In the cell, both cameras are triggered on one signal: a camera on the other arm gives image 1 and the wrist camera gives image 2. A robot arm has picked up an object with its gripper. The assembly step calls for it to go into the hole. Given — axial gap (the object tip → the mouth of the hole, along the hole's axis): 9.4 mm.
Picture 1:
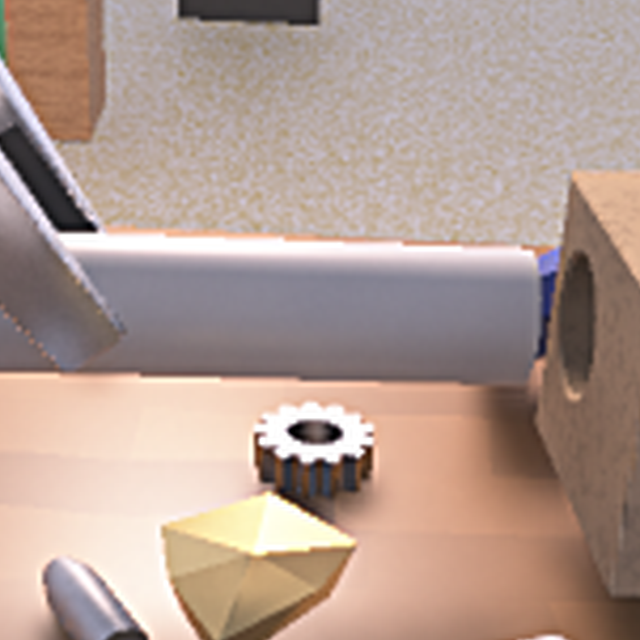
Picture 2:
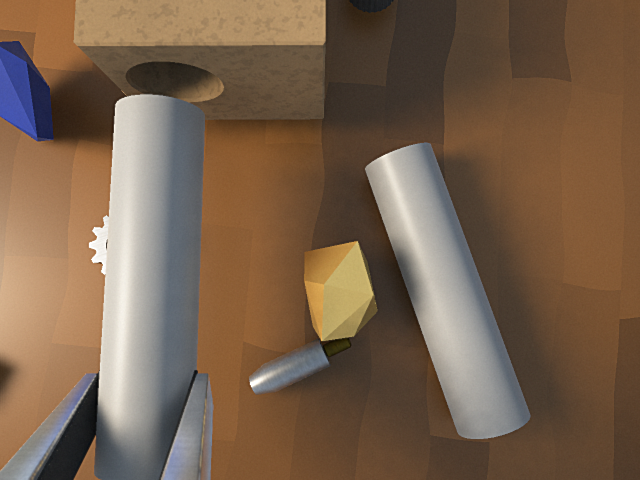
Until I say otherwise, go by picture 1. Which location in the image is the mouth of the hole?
[575, 325]
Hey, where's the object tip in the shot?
[524, 318]
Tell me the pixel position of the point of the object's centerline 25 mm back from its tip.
[401, 314]
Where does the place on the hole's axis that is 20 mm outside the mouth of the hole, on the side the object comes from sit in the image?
[477, 325]
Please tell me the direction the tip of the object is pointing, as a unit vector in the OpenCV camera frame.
[0.99, 0.01, 0.10]
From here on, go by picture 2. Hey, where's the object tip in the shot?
[161, 113]
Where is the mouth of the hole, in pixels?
[176, 83]
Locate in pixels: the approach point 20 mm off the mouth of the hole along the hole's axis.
[174, 144]
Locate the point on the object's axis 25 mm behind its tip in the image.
[158, 189]
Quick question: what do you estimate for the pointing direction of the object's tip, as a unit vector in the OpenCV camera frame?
[0.00, -0.99, 0.13]
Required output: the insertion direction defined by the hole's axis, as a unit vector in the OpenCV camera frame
[-0.01, -0.99, 0.10]
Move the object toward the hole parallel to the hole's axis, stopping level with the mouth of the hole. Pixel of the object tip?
[162, 84]
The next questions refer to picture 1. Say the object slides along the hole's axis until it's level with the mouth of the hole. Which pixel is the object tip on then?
[570, 318]
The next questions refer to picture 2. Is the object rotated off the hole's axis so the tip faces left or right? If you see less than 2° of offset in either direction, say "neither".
neither
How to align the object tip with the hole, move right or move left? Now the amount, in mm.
right, 4.1 mm
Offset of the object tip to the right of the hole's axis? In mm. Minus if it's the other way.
-4.1
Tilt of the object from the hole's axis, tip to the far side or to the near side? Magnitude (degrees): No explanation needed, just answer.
far side, 1°
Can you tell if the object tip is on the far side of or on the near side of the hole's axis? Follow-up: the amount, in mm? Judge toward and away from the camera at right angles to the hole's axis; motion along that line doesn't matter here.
far side, 1.9 mm
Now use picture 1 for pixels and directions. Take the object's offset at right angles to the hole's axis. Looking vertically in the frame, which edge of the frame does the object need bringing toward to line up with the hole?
The bottom edge
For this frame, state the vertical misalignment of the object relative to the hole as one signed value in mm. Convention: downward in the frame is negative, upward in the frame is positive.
+1.4 mm
